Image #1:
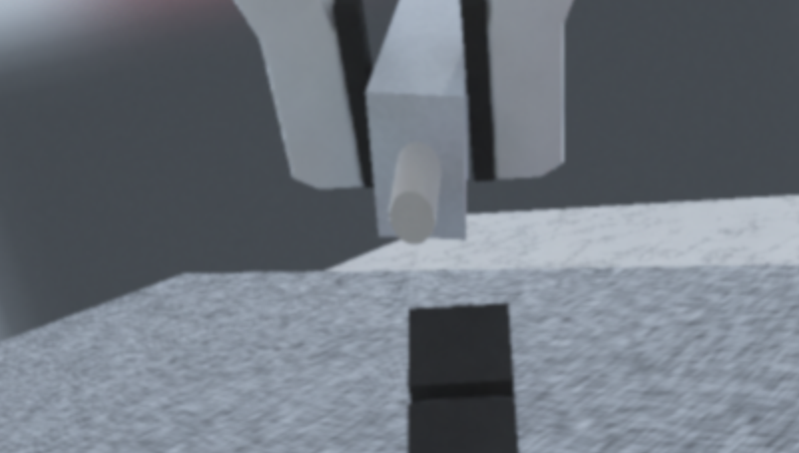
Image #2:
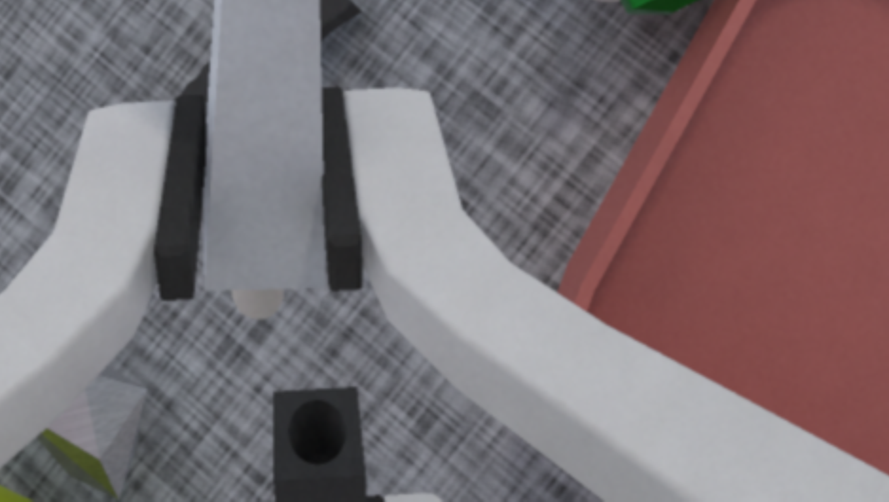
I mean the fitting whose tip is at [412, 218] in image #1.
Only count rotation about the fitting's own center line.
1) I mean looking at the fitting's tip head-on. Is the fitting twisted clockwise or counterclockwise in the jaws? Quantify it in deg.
3° clockwise
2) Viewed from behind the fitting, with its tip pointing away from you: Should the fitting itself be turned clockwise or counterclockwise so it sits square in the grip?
clockwise
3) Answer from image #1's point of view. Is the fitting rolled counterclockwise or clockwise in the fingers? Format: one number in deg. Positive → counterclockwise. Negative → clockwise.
-3
